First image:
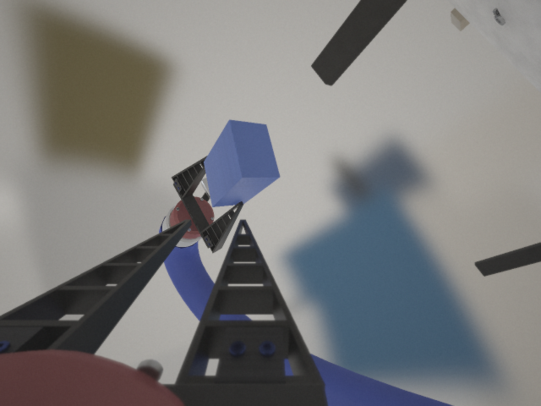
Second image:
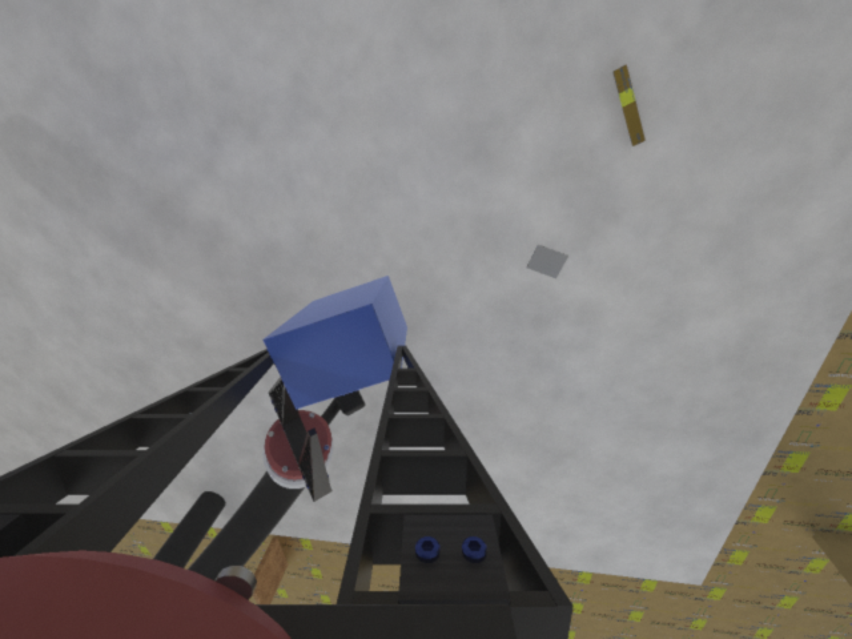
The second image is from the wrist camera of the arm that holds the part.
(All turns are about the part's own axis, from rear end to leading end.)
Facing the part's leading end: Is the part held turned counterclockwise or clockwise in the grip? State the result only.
clockwise
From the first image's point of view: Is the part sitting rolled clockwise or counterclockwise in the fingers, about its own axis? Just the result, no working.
clockwise
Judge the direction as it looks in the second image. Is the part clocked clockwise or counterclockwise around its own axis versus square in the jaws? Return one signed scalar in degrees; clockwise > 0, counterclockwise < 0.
-18.5
